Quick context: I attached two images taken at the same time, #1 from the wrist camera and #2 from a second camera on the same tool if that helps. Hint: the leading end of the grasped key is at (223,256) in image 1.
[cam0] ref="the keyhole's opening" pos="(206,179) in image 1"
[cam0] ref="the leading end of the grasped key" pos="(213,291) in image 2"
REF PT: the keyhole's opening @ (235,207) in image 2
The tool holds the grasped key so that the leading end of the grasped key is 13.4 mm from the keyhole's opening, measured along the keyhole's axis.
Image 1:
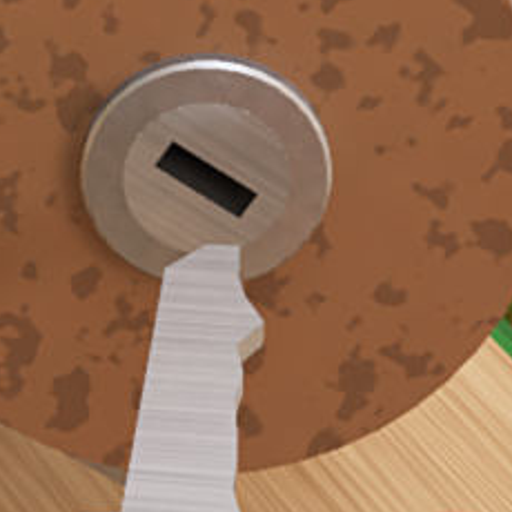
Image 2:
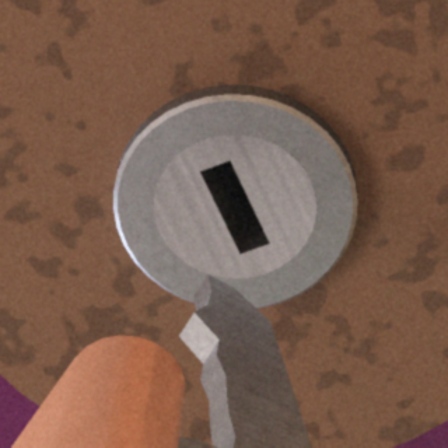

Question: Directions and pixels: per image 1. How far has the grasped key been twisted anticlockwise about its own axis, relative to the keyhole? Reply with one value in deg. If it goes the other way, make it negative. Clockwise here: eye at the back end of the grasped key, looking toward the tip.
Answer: 34
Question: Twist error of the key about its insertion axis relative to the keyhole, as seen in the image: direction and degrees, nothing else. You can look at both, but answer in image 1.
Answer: counterclockwise 34°
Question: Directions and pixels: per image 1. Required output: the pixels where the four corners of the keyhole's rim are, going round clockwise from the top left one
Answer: (172,140), (258,193), (239,218), (153,165)
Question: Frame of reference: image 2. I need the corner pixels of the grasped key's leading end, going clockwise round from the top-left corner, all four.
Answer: (207,274), (233,287), (219,309), (193,296)
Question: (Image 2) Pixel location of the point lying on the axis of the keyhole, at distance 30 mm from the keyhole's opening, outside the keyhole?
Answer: (213,437)
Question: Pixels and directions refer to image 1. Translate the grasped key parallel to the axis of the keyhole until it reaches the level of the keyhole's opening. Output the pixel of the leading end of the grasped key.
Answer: (218,176)
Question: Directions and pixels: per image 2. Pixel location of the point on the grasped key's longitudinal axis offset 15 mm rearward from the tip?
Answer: (241,397)
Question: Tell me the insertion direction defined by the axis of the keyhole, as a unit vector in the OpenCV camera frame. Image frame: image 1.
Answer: [0.00, -0.33, 0.94]
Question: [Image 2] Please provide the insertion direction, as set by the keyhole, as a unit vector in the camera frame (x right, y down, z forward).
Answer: [0.00, -0.33, 0.94]
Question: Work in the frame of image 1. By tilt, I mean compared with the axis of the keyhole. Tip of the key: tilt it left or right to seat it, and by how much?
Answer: Left by 7°
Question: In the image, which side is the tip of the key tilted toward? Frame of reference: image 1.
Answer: Right
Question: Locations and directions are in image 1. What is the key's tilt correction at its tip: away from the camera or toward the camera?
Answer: The tip needs 10° away from the camera.
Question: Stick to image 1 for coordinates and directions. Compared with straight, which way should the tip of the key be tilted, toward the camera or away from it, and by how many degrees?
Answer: Away from the camera, 10°
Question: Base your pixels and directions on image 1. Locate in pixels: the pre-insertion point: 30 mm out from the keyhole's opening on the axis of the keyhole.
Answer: (215,390)
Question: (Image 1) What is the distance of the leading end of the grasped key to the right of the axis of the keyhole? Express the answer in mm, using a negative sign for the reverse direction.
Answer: 1
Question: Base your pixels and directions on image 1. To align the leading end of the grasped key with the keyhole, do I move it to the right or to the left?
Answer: left
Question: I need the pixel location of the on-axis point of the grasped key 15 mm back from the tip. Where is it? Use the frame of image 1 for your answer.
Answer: (204,403)
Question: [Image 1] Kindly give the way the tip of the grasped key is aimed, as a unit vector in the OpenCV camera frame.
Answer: [0.11, -0.49, 0.87]
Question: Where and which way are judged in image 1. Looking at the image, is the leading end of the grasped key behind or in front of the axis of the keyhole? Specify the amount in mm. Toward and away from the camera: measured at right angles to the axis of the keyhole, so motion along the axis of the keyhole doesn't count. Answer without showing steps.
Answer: 0 mm
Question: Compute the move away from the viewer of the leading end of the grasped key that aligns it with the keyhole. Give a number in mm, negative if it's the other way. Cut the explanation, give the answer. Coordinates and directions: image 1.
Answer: 0
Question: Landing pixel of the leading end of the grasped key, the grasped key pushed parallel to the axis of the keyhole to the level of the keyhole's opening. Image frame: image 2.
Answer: (223,204)
